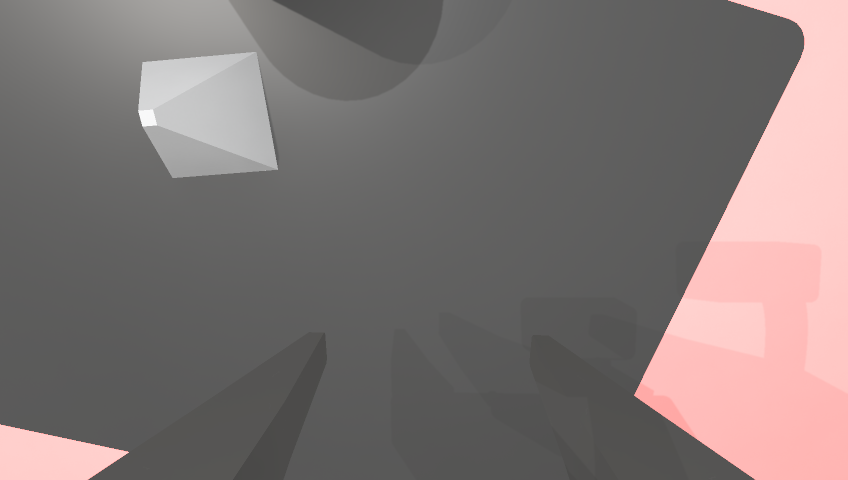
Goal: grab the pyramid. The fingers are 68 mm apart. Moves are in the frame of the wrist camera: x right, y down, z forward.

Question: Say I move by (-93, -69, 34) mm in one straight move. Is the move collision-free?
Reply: Yes.

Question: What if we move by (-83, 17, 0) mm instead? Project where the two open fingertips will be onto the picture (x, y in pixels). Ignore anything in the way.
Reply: (78, 397) and (281, 401)

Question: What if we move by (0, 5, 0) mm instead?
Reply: (326, 360) and (530, 363)

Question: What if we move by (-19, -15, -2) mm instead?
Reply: (267, 301) and (474, 304)
